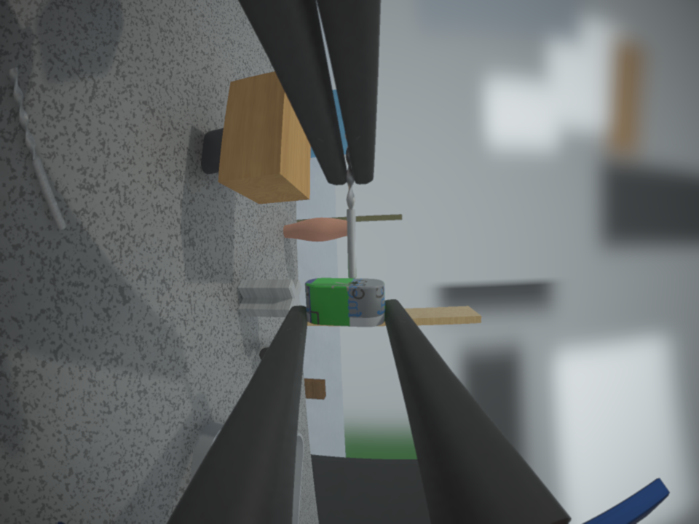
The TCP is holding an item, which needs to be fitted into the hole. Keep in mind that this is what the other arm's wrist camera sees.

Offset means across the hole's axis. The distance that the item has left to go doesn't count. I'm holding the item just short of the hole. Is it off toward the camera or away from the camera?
It's off toward the camera.
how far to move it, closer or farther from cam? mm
farther, 3.0 mm
